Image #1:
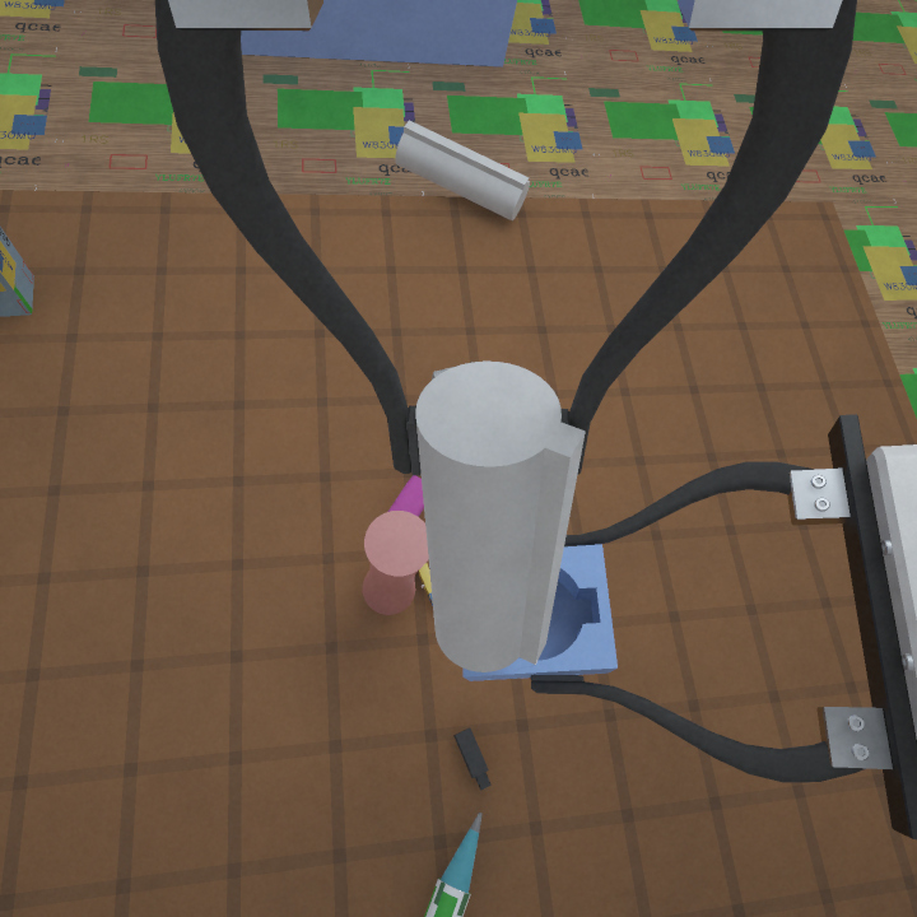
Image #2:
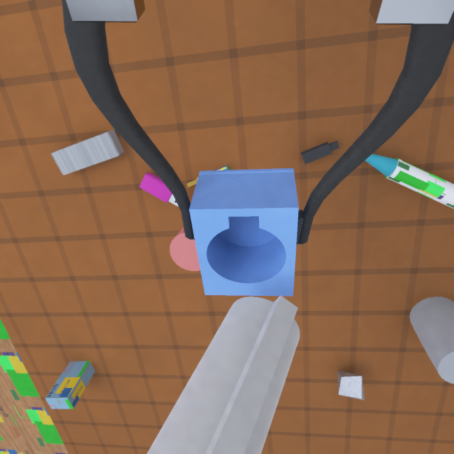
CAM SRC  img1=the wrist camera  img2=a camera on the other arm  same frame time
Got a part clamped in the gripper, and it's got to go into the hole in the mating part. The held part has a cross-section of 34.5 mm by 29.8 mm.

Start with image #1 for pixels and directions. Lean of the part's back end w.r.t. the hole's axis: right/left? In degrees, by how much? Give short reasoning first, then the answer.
Leading end at (482, 626)
50 mm back along its center line: (485, 536)
If it were straight, that would be at (470, 601)
The difference has a component of 14.7 px right
At about 4.01 px/mm, that's 14.7 / 4.01 = 3.7 mm
Its back end leans asin(3.7 / 50) = 4° that way, so its leading end points left
Answer: right, 4°
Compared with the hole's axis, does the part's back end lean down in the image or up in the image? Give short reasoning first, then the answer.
Leading end at (482, 626)
50 mm back along its center line: (485, 536)
If it were straight, that would be at (470, 601)
The difference has a component of 66.7 px up in the image
At about 3.98 px/mm, that's 66.7 / 3.98 = 16.8 mm
Its back end leans asin(16.8 / 50) = 20° that way, so its leading end points down in the image
Answer: up
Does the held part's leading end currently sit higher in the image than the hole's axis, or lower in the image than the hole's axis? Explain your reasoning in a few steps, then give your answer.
Leading end at (482, 626), hole at (534, 609)
Gap along the axis ≈ 22.0 mm
Pushed straight in, it lands at (486, 634)
Its miss has a component of 24.3 px down in the image
Scale that way ≈ 2.99 px/mm
Offset = 24.3 / 2.99 = 8.1 mm
Answer: lower
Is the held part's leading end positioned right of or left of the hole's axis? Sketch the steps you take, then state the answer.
Leading end at (482, 626), hole at (534, 609)
Gap along the axis ≈ 22.0 mm
Pushed straight in, it lands at (486, 634)
Its miss has a component of 48.2 px left
Scale that way ≈ 2.94 px/mm
Offset = 48.2 / 2.94 = 16.4 mm
Answer: left
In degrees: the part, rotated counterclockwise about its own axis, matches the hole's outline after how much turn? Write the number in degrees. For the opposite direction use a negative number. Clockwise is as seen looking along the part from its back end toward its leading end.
30
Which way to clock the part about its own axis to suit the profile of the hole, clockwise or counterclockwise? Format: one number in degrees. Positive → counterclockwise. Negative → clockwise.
30
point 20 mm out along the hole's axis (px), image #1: (534, 599)
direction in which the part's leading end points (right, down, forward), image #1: [0.02, 0.64, 0.77]
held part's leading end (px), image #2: (263, 324)
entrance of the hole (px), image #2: (245, 256)
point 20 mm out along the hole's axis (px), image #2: (243, 293)
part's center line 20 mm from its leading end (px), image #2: (245, 365)
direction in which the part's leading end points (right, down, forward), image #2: [0.41, -0.53, 0.74]
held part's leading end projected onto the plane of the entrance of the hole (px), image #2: (263, 283)
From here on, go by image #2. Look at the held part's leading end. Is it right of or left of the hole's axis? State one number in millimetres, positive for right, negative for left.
8.1
